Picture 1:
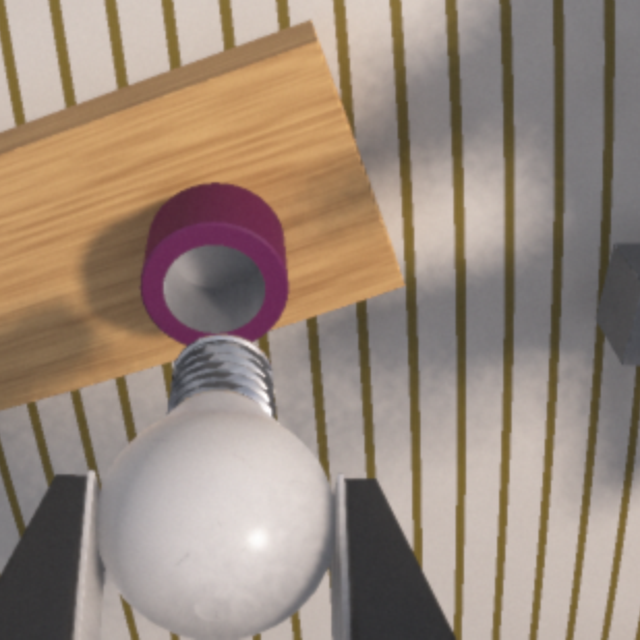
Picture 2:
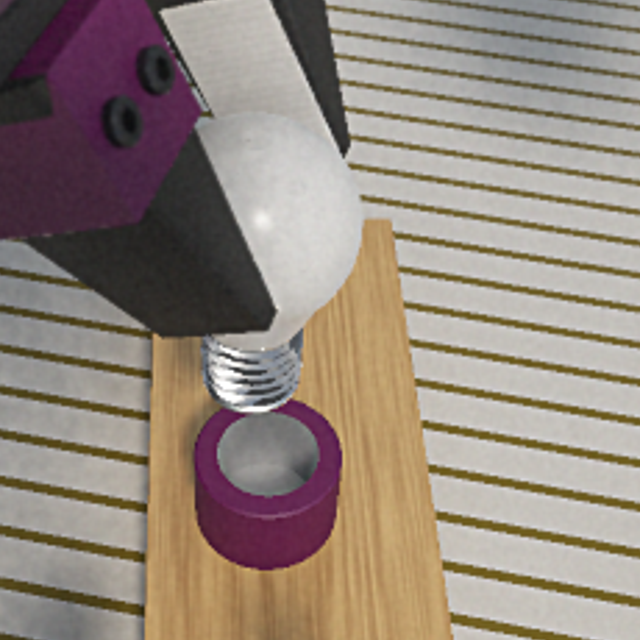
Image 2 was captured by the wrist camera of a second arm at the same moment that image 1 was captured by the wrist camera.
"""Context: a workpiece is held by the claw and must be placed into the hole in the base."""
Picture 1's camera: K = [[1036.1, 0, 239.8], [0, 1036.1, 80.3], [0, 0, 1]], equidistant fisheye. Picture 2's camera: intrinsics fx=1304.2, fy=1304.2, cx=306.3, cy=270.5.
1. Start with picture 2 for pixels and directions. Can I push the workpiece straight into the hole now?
No. Move the workpiece 2.7 mm right and 0.7 mm away from the camera. Then slide it straight in.
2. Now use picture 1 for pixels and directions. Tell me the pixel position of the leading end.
[222, 374]
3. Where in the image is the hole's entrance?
[214, 290]
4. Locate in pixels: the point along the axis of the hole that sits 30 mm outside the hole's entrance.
[209, 406]
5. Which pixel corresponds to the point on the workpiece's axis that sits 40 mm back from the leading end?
[213, 585]
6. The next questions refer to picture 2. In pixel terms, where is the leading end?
[251, 377]
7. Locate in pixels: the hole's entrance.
[268, 453]
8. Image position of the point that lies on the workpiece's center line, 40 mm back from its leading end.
[255, 162]
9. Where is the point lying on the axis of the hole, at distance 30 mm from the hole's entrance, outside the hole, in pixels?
[272, 323]
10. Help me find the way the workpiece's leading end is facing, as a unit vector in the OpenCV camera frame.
[-0.04, 0.69, 0.72]
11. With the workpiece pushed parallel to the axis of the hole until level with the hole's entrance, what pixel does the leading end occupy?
[249, 456]
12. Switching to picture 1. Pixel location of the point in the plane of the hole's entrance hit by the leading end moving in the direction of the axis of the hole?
[224, 303]
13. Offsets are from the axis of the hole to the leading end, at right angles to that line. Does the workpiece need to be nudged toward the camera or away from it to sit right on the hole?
Toward it
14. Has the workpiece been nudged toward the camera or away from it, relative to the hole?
Away from it
